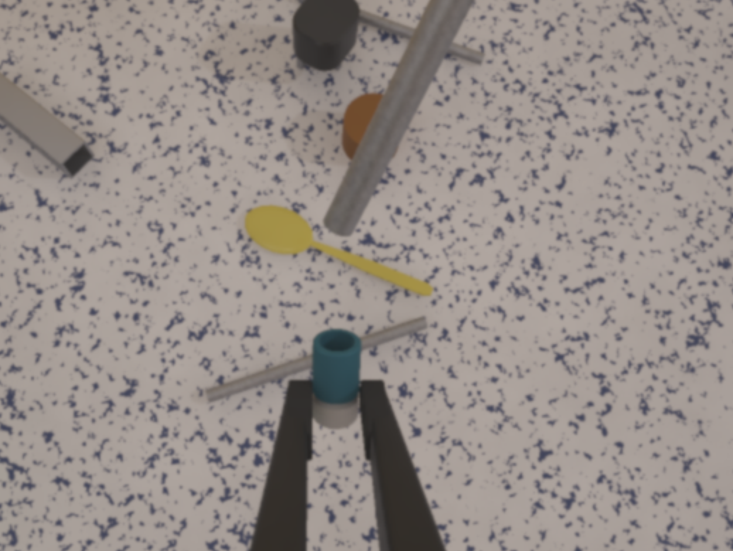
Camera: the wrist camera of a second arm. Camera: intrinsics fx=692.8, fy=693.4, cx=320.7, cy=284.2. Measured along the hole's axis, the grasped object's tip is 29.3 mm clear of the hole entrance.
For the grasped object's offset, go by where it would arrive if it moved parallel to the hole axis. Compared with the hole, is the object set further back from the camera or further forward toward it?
Further back

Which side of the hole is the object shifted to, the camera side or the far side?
The far side, 2.0 mm.

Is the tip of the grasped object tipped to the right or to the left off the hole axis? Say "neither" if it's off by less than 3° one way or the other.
left

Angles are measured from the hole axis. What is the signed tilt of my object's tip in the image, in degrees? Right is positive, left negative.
-22°

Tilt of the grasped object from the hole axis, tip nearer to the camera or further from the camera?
further

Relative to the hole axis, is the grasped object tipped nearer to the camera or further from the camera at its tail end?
nearer

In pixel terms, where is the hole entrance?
(337, 341)

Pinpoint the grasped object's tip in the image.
(338, 226)

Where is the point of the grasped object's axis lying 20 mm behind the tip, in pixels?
(376, 150)

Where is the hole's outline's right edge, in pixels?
(355, 341)

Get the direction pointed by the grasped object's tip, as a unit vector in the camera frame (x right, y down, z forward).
[-0.38, 0.73, 0.57]

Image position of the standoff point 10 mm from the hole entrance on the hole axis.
(338, 305)

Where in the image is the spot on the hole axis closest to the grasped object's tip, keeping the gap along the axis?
(340, 230)

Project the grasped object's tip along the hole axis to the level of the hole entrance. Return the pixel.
(335, 336)
